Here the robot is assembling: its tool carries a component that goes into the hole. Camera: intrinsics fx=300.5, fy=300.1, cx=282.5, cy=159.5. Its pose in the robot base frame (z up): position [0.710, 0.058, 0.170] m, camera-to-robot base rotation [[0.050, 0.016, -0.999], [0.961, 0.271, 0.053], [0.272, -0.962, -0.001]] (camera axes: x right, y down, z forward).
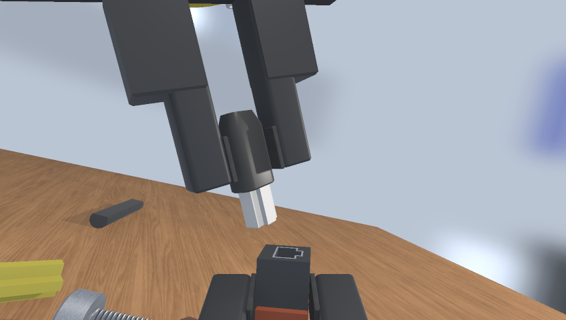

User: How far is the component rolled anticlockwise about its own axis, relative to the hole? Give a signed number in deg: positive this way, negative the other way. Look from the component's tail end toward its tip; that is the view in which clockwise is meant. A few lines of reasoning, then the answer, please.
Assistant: Across its tip, its midline runs from (252, 228) to (271, 217)
Matched to the hole, that would run from (259, 227) to (264, 218)
So it's rolled about 32° clockwise
=> -32
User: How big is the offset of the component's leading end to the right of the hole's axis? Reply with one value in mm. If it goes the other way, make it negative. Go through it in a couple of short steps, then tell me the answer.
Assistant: Tip at (262, 222), hole at (285, 252)
Gap along the axis ≈ 8.3 mm
Pushed straight in, it lands at (261, 243)
Its miss has a component of 24.6 px to the left
Scale that way ≈ 2.6 px/mm
Offset = 24.6 / 2.6 = 9.5 mm
=> -9.5
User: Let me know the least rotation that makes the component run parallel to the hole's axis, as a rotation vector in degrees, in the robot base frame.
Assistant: [-15, -5, -2]
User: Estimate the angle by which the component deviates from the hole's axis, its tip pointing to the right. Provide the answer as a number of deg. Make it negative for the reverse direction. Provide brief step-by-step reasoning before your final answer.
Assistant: Tip at (262, 222)
30 mm back along its center line: (245, 150)
If it were straight, that would be at (264, 148)
The difference has a component of 19.1 px to the left
At about 2.5 px/mm, that's 19.1 / 2.5 = 7.6 mm
Its tail end leans asin(7.6 / 30) = 15° that way, so its tip points to the right
=> 15
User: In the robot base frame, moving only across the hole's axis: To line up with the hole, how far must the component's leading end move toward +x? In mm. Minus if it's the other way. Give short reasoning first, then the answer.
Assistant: Move to the right ≈ 9.5 mm, along [0.03, 0.97, 0.24]
Move away from the viewer ≈ -11.5 mm, along [-1.00, 0.03, -0.02]
x: 9.5 × 0.03 + -11.5 × -1.0 = 11.8 mm
=> 11.8
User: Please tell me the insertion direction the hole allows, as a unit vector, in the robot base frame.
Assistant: [0.02, 0.24, -0.97]
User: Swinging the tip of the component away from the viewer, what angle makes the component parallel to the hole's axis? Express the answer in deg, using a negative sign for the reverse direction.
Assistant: -6
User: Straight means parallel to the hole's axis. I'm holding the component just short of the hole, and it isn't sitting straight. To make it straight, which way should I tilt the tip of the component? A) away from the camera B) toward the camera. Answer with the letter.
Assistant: B
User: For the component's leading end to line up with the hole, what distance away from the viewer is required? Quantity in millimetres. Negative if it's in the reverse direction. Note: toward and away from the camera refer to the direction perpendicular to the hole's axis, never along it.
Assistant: -11.5
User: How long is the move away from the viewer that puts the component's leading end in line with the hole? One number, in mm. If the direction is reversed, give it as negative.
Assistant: -11.5
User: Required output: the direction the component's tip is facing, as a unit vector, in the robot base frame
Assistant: [-0.07, 0.48, -0.88]
